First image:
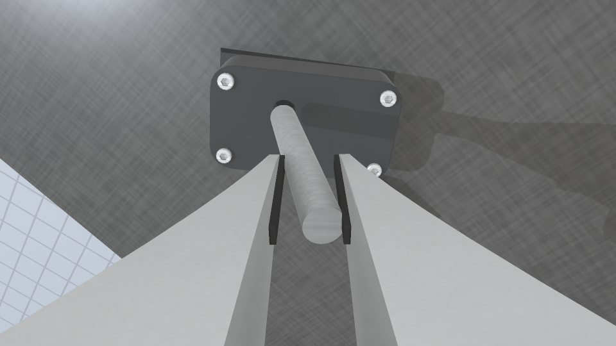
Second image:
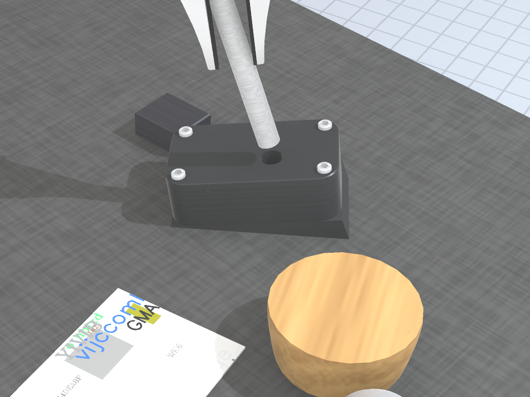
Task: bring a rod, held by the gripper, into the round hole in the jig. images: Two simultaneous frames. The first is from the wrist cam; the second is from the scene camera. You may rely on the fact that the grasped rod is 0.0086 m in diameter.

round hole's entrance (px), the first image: (283, 112)
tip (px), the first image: (283, 117)
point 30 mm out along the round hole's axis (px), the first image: (278, 143)
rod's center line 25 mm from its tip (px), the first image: (294, 146)
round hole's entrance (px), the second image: (271, 157)
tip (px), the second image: (269, 141)
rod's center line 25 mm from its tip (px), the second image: (250, 88)
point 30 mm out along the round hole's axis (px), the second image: (264, 92)
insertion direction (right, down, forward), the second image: [0.09, 0.77, 0.63]
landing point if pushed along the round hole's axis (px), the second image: (270, 158)
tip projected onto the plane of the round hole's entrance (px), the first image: (284, 110)
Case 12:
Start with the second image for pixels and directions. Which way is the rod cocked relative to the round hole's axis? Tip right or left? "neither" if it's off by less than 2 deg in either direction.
right
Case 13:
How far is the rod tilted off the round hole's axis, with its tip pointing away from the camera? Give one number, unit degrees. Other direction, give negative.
-1
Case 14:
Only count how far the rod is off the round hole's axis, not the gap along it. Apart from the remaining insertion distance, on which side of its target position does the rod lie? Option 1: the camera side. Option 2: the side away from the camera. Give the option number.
1
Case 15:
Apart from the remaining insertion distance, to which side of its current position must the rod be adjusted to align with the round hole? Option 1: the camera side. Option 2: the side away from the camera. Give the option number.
2
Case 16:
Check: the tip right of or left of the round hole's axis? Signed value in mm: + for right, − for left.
-0.2
